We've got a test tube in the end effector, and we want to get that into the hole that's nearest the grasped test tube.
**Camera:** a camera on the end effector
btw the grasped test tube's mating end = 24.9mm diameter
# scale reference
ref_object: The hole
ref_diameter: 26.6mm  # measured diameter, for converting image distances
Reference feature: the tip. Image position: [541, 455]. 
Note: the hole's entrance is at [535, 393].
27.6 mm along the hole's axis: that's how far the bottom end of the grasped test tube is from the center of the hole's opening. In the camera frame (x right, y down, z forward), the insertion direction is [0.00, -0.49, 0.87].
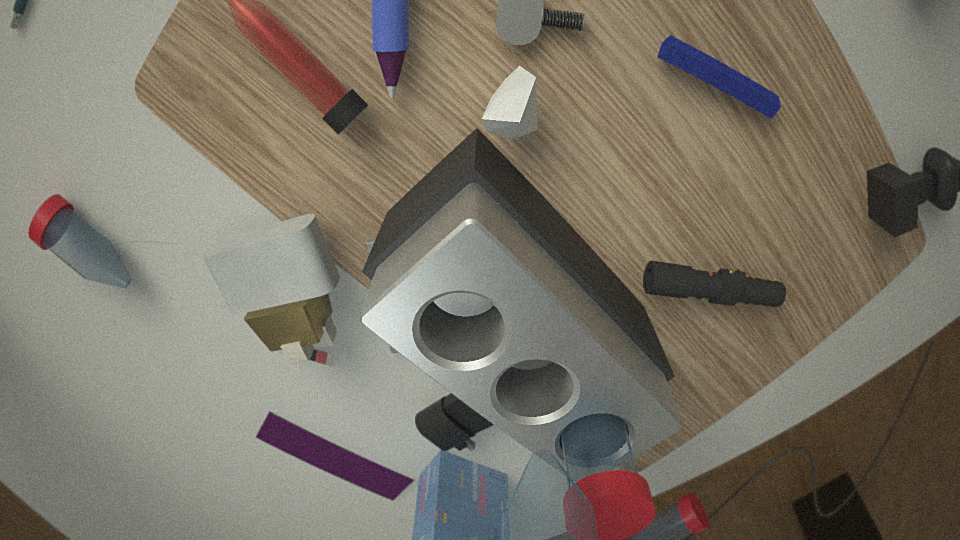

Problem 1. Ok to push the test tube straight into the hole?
Yes. It's lined up and straight, so guide it straight in.
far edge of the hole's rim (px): [538, 420]
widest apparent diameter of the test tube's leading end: 21 px
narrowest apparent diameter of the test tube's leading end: 13 px
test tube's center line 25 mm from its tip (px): [548, 525]
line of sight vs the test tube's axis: 50°
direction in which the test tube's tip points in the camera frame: [0.00, -0.49, 0.87]
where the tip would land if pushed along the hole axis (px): [535, 393]
